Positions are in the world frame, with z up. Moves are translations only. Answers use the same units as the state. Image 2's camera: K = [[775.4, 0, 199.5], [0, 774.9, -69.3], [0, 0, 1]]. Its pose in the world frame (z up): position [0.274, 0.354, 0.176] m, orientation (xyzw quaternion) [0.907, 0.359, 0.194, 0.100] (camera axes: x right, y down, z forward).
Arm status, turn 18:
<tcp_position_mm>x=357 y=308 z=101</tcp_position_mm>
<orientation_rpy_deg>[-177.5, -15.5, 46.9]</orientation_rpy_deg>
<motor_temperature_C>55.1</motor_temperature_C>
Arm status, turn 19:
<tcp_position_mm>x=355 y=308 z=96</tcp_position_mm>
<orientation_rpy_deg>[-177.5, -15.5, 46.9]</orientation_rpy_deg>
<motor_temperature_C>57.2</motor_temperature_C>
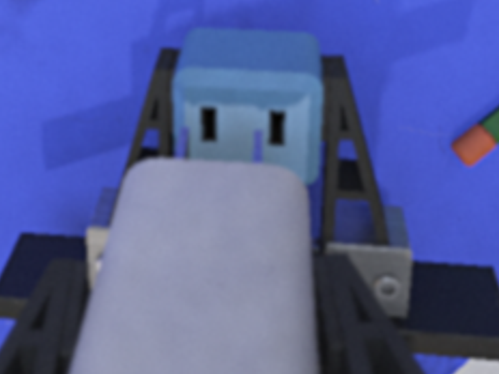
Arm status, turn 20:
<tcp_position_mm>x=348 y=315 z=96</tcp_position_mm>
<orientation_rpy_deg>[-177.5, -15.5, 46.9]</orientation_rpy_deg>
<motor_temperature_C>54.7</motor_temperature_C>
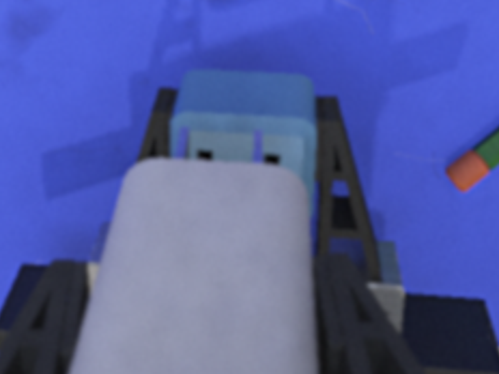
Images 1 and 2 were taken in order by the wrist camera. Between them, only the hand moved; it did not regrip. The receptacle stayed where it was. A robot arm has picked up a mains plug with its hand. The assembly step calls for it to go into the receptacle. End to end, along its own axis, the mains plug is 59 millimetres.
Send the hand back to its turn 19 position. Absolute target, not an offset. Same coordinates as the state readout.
x=355 y=308 z=96
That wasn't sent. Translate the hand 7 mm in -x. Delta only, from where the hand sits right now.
x=-7 y=0 z=0
